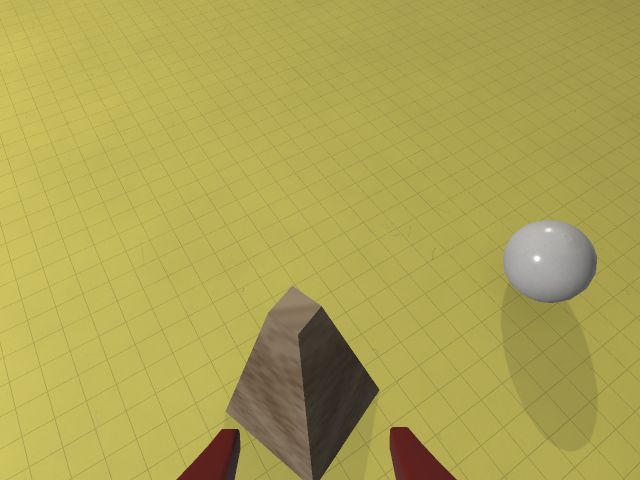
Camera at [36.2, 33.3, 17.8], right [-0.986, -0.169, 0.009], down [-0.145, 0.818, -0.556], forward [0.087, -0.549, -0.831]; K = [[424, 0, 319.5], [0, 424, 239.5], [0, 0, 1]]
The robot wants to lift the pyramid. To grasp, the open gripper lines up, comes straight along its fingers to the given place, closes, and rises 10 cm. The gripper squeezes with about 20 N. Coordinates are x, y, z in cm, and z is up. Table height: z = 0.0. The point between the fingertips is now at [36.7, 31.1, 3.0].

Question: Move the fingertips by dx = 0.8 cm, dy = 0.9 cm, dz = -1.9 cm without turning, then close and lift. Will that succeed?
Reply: No.

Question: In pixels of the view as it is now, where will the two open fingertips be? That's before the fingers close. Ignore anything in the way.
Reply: [218, 471] and [356, 470]

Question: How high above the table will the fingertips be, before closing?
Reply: 1.0 cm
